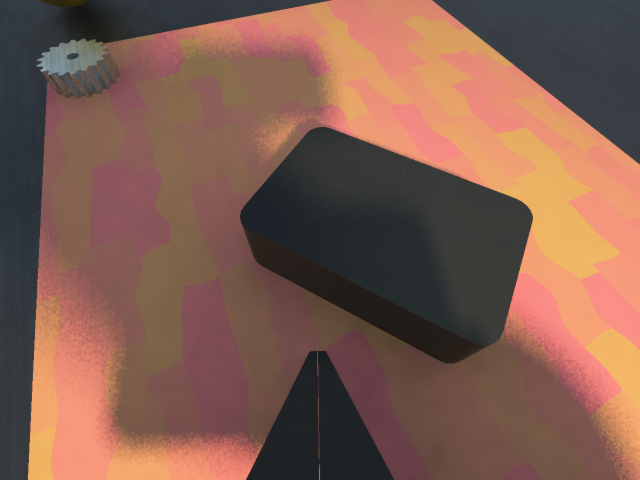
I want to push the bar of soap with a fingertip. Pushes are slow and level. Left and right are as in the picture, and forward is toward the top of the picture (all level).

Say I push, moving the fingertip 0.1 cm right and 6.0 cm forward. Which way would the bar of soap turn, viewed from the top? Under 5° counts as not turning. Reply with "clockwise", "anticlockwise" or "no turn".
clockwise

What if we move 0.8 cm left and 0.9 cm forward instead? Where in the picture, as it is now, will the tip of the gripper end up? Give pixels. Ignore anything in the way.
(293, 329)

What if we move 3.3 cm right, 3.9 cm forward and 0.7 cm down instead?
(402, 255)
